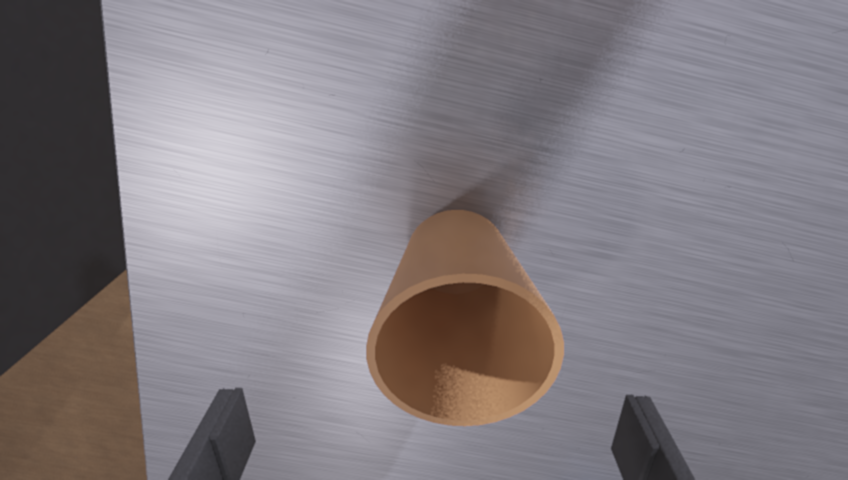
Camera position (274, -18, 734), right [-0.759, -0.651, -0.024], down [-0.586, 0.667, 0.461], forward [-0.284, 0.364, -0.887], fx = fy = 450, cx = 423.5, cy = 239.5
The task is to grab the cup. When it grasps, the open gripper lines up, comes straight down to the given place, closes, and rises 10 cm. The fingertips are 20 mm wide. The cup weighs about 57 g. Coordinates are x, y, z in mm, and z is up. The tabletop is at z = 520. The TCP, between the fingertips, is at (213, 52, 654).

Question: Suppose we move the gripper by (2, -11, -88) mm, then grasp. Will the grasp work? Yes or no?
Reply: No
